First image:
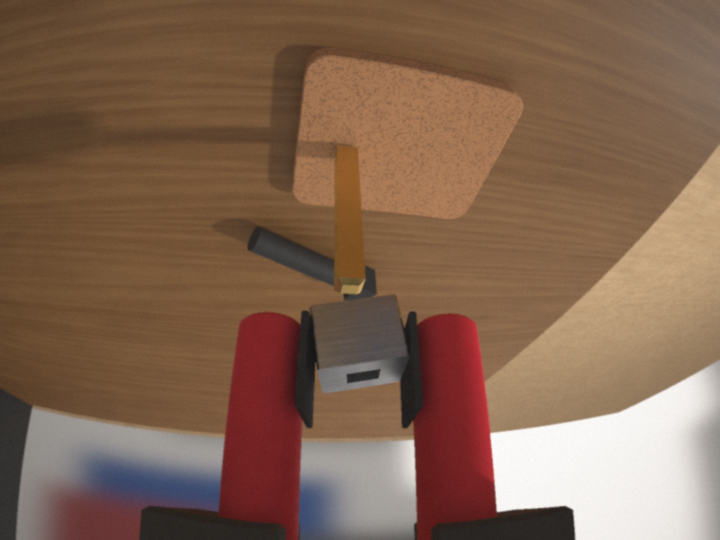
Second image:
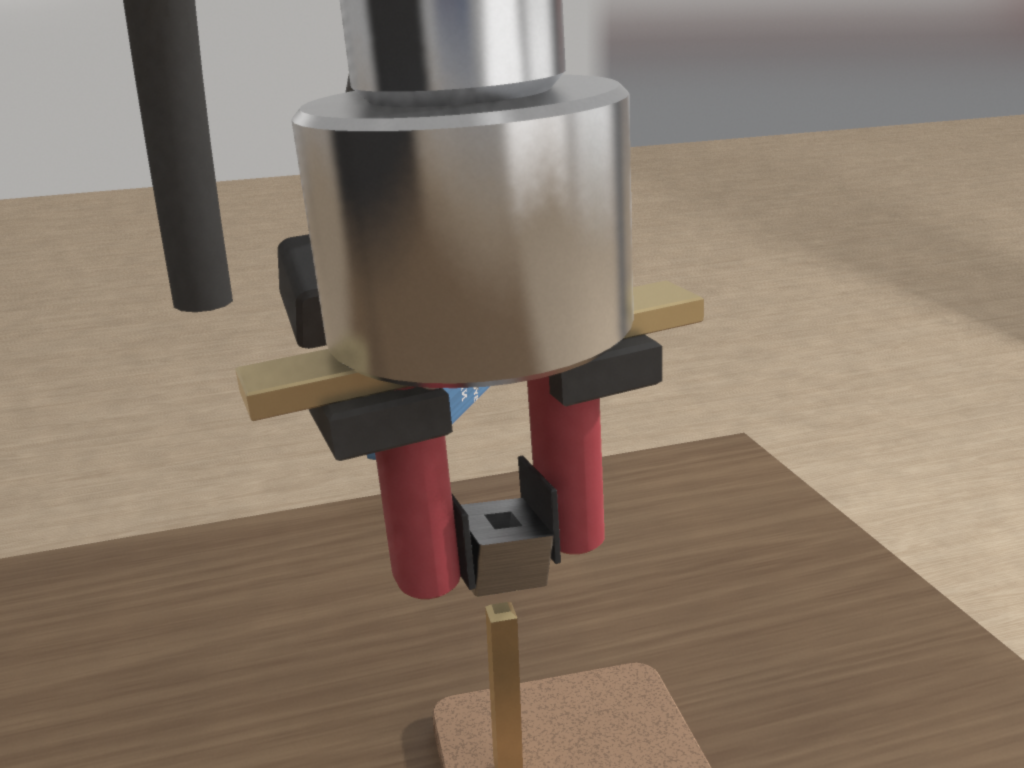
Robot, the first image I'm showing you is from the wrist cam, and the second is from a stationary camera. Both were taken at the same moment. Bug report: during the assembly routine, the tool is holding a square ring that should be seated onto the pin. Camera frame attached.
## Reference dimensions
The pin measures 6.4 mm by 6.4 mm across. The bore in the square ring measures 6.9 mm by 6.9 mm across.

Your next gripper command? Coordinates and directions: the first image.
Swing the square ring's back end 7° to the left, pivoting on its leading end. Turn it 10° clockwise, as seen from its back end. Shift the square ring 2.3 mm away from the viewer. Then push it straight on.
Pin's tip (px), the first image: (349, 289)
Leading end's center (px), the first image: (352, 318)
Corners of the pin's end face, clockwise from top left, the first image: (342, 284), (359, 285), (356, 294), (340, 293)
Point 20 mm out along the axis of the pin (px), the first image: (352, 369)
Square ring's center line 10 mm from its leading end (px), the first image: (360, 360)
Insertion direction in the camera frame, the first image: [-0.04, -0.83, 0.55]
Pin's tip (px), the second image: (501, 607)
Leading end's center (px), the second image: (497, 570)
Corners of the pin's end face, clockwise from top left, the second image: (491, 604), (507, 601), (510, 611), (494, 614)
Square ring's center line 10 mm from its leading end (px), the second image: (501, 533)
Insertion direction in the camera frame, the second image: [0.03, 0.92, 0.39]
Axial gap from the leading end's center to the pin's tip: 8.8 mm
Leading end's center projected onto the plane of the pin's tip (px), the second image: (499, 602)
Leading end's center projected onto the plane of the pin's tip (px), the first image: (351, 284)
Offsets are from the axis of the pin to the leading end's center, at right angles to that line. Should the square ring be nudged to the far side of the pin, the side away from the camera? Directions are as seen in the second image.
No
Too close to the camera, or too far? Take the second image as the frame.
Too far.
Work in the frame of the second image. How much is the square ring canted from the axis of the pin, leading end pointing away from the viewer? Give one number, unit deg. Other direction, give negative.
-1
